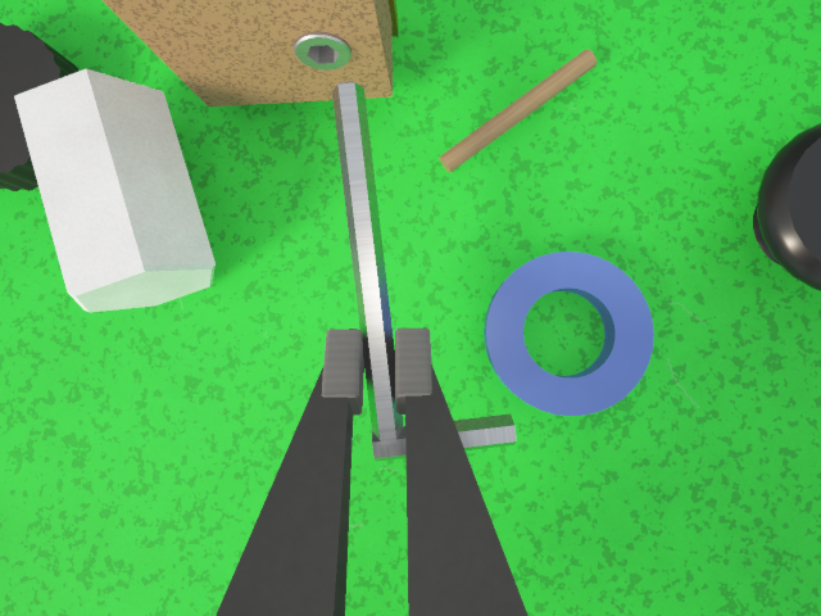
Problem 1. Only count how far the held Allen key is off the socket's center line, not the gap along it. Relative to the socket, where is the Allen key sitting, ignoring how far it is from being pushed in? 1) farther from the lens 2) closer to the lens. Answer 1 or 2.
2
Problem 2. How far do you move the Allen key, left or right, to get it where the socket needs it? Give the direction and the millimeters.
5.8 mm left
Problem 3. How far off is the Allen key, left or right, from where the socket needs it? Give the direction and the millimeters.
5.8 mm right
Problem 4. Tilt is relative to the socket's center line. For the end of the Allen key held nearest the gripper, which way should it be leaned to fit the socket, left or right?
left
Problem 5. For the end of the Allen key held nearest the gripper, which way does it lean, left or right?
right
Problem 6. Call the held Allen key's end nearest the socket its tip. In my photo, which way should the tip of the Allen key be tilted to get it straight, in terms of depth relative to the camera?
Away from the camera
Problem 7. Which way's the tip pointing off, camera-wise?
Toward the camera.
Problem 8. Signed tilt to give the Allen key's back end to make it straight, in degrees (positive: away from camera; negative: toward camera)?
-5°
